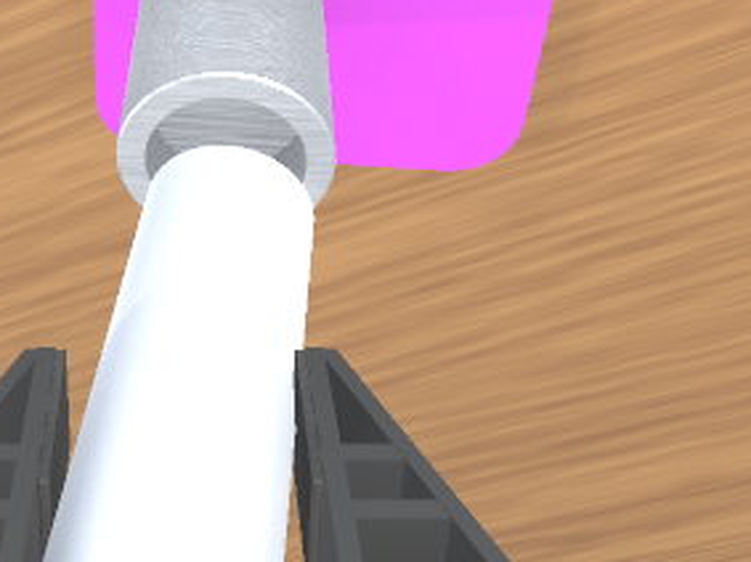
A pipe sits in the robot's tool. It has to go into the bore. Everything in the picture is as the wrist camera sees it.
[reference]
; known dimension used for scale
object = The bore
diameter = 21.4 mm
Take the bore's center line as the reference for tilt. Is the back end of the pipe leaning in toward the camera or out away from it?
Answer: toward

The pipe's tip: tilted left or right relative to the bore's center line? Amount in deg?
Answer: right, 6°

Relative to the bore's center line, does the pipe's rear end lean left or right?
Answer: left

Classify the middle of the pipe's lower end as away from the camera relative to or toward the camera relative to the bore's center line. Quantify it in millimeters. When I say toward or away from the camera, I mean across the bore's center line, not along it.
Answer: toward, 1.9 mm

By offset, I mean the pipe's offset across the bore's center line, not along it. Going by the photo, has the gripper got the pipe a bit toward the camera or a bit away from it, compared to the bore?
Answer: A bit toward the camera, 1.9 mm.
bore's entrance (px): (225, 161)
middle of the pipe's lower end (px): (229, 212)
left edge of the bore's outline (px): (144, 158)
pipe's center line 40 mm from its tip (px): (174, 509)
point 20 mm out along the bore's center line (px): (220, 278)
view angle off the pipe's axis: 42°
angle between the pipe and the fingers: 11°

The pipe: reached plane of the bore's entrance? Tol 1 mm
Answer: no
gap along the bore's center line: 11.3 mm
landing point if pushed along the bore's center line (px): (231, 151)
